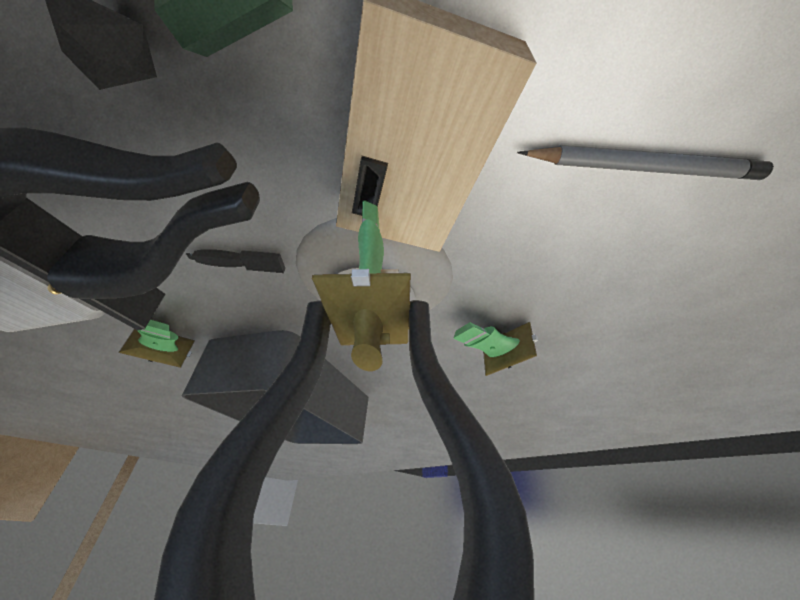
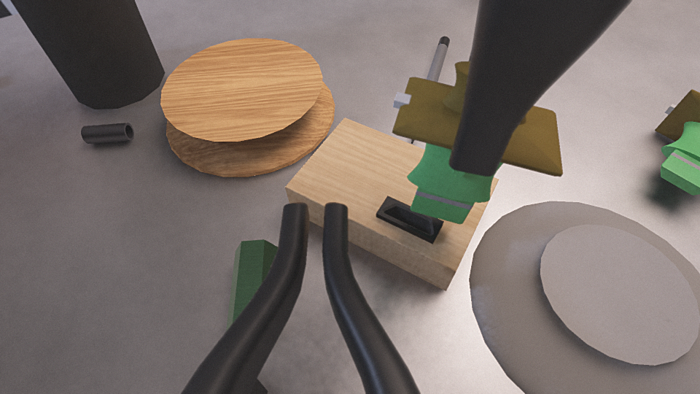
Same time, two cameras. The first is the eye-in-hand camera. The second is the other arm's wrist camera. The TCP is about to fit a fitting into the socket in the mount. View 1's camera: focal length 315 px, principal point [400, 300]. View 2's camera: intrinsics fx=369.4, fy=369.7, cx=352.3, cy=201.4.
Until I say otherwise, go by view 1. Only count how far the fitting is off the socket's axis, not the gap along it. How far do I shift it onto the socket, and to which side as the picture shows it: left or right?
4.5 mm to the left
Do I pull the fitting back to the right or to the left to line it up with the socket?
left
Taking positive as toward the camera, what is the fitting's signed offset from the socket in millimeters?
-10.4 mm
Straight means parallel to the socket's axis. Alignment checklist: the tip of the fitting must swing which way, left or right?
right
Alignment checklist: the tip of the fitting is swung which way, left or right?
left
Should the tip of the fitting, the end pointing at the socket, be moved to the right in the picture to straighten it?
Yes
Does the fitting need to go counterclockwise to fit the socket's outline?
No
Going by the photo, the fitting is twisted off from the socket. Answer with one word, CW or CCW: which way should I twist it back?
CW
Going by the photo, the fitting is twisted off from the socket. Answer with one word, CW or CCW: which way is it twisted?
CCW
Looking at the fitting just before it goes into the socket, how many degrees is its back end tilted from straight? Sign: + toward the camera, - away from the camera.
-4.0°
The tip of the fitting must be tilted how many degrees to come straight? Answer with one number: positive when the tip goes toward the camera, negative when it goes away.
-4.0°
